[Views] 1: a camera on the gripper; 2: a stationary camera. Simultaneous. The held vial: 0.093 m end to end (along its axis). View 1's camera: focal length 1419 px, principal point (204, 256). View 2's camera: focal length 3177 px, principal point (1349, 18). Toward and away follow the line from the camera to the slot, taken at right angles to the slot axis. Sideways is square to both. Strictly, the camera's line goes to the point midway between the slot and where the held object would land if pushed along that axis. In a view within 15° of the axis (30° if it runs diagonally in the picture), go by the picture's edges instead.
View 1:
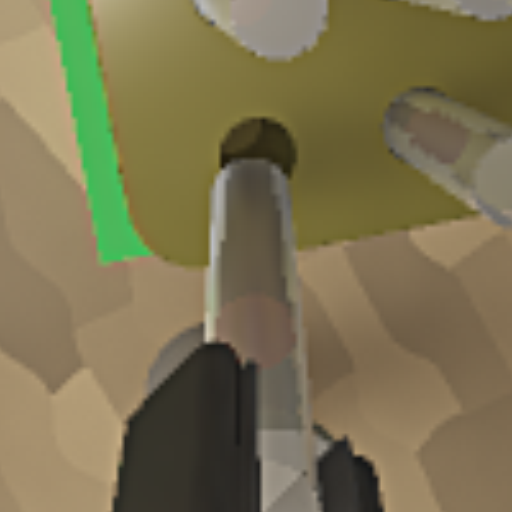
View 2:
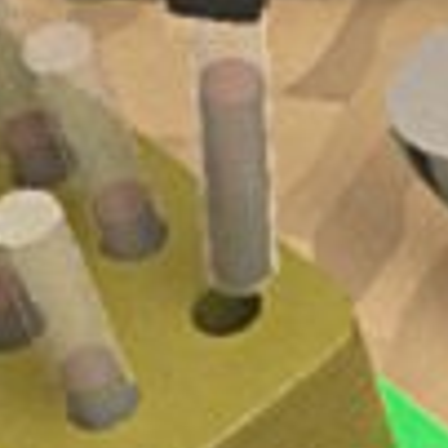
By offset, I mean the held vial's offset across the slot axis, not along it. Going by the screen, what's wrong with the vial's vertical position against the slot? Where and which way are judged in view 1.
It's low
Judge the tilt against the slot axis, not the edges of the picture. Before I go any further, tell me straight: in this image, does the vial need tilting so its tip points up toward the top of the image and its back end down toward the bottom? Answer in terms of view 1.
No
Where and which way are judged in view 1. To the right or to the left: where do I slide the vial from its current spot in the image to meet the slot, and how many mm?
To the right, 2 mm
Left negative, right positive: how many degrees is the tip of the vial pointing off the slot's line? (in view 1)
6.9°
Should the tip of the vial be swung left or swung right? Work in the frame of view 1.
It should be swung left.
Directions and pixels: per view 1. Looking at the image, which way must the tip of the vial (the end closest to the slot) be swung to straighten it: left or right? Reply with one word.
left
